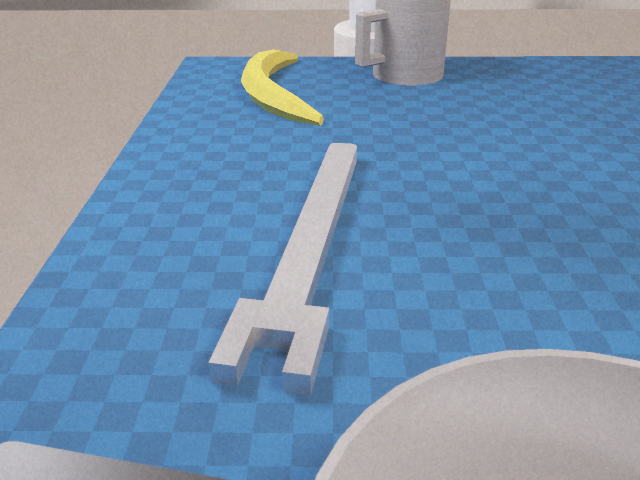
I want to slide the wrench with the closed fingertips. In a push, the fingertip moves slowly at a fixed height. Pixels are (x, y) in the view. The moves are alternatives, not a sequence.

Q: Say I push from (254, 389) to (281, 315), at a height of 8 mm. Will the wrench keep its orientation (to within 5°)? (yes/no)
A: yes

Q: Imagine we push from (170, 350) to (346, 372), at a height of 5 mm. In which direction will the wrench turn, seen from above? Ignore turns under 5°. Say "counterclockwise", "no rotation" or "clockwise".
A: counterclockwise

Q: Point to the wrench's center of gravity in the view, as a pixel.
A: (309, 244)

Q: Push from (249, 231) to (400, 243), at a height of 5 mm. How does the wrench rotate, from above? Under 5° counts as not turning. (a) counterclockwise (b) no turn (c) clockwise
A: c

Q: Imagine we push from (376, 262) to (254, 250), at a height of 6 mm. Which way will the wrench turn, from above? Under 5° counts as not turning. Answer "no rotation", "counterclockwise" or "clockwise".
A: clockwise

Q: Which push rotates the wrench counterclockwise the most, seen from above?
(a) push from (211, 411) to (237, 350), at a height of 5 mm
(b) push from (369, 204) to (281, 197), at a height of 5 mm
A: (b)
